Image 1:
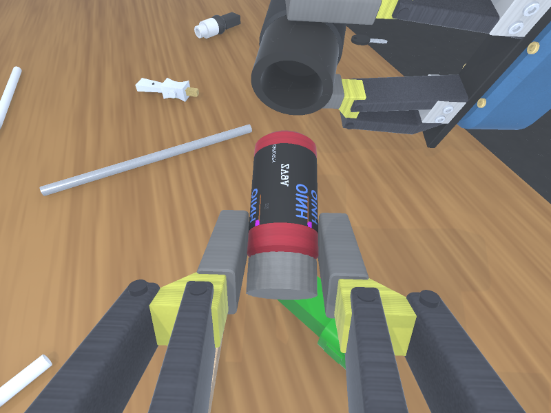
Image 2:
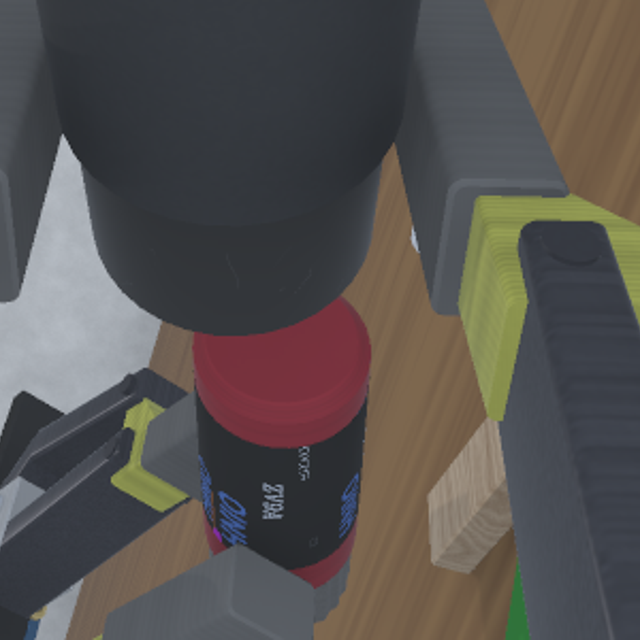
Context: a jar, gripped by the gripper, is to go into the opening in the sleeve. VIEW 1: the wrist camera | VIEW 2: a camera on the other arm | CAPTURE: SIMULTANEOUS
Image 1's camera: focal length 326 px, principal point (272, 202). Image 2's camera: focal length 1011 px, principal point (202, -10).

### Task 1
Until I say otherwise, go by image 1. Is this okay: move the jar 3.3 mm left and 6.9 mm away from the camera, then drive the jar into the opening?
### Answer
Not yet. That move goes the wrong way. Swing the jar's back end 9° left, pivoting on its leading end. Move the jar 3.3 mm left and 6.9 mm towards the camera. Then guide it straight in.
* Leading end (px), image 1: (285, 146)
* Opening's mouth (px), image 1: (291, 86)
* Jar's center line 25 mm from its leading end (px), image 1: (284, 199)
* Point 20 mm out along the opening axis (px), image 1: (283, 122)
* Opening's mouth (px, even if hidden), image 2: (232, 207)
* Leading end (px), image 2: (281, 335)
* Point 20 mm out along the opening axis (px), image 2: (233, 290)
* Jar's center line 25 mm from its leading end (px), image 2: (280, 437)
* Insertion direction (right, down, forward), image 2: [-0.03, -0.74, -0.67]
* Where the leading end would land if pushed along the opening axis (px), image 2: (285, 228)
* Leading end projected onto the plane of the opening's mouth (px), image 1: (295, 99)
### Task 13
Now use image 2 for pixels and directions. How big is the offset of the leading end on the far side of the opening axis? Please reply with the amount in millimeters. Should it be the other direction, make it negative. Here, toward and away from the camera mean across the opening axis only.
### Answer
-3.1
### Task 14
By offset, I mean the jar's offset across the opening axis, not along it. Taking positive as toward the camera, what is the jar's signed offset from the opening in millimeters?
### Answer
+3.1 mm
